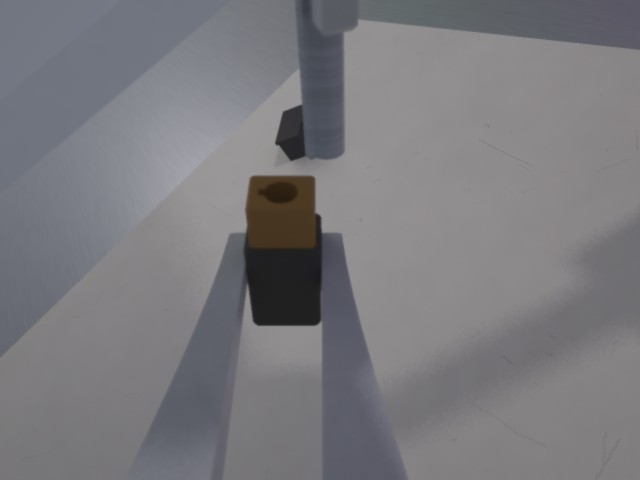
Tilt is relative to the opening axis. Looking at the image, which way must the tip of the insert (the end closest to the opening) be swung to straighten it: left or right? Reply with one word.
left
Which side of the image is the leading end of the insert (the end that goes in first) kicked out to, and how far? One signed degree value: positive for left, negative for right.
-2°
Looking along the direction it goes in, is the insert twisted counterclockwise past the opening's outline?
Yes.
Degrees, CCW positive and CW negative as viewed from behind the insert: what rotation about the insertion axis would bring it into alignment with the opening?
-37°
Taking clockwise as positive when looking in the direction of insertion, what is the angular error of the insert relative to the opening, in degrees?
-37°
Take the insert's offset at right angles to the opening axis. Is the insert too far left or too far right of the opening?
right
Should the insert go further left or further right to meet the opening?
left
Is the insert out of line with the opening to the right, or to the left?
right
